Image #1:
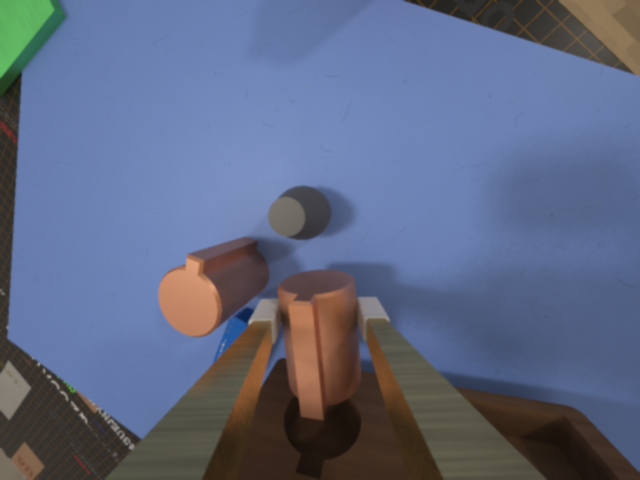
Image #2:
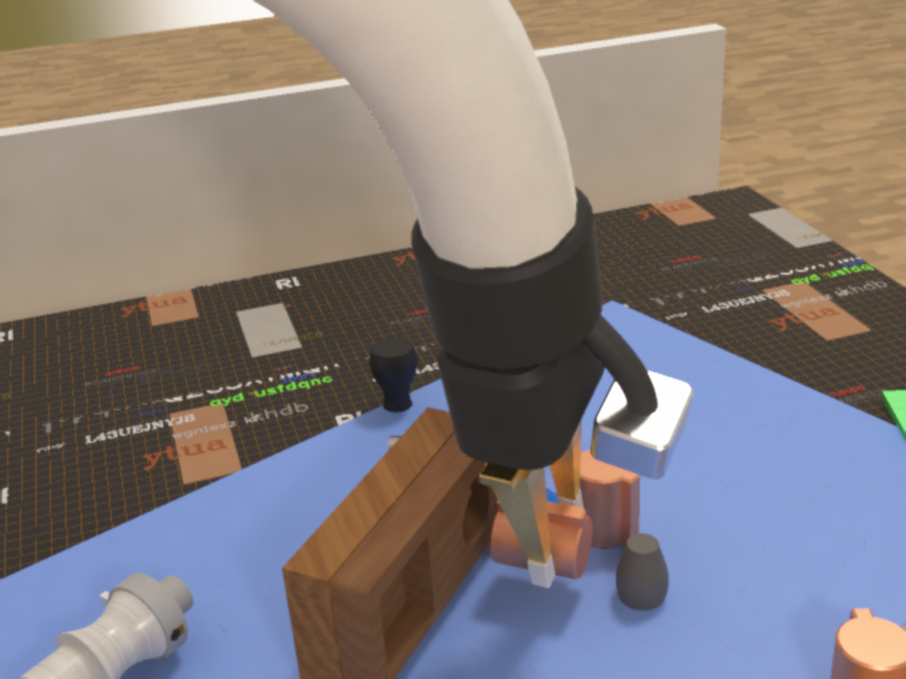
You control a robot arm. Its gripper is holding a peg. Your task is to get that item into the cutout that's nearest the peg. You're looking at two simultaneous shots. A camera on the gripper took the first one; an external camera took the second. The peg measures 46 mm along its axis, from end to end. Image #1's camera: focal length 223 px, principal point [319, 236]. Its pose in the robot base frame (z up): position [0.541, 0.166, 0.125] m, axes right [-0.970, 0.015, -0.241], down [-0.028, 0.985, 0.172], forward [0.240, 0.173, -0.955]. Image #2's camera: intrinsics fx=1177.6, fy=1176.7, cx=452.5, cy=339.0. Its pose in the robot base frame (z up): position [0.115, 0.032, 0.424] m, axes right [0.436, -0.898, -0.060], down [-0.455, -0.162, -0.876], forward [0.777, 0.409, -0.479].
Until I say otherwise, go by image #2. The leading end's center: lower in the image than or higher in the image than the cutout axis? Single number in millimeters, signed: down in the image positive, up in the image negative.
5.9

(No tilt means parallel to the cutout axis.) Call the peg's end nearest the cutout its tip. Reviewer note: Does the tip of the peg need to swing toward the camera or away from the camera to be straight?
The tip needs to swing 4° away from the camera.

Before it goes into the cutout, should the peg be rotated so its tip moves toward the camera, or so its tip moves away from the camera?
It should be rotated so its tip moves away from the camera.

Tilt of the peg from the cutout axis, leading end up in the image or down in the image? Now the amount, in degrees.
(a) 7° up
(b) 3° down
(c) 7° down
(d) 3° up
b

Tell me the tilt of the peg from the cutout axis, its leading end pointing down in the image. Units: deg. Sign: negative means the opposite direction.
3

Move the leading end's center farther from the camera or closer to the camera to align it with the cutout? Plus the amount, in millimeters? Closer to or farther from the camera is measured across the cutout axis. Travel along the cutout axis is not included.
5.6 mm closer

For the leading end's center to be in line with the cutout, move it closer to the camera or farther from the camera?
closer
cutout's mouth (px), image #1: [322, 415]
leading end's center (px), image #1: [325, 376]
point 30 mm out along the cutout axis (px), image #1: [321, 354]
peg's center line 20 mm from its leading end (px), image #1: [321, 336]
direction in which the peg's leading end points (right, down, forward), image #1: [0.09, 0.99, 0.15]
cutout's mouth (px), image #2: [476, 513]
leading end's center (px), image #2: [499, 530]
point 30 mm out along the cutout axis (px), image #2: [528, 526]
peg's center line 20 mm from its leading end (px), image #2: [535, 538]
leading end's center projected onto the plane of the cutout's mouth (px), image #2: [477, 525]
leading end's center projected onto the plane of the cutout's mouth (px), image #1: [325, 399]

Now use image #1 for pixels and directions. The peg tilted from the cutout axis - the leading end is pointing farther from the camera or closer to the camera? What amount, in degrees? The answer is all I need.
2° closer

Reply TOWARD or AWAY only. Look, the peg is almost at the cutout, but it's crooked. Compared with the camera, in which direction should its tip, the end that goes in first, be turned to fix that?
AWAY

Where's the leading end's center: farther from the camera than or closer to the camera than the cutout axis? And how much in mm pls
8.0 mm farther

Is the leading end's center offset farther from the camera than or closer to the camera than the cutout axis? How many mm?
8.0 mm farther
